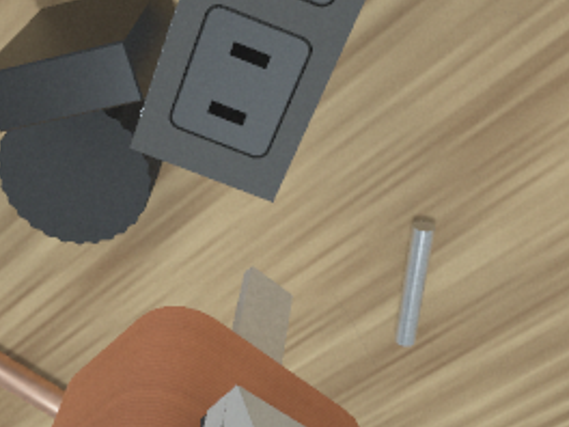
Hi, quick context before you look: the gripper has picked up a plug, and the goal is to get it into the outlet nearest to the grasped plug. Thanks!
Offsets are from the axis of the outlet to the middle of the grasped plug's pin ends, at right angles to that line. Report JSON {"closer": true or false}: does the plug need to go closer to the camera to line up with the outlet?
{"closer": false}
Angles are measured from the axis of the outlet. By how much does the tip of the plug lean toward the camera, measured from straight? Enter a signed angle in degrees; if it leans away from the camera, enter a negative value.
9°
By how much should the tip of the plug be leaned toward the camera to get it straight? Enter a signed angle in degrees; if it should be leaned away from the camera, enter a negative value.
-9°
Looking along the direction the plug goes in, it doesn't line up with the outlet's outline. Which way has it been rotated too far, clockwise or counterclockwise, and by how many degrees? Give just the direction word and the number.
clockwise 20
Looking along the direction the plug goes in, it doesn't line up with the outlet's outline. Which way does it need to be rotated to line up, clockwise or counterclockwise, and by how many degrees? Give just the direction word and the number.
counterclockwise 20
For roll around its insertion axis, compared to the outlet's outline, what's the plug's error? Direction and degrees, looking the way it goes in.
Clockwise 20°
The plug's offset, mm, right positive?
7.1 mm
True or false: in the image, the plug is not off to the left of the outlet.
True
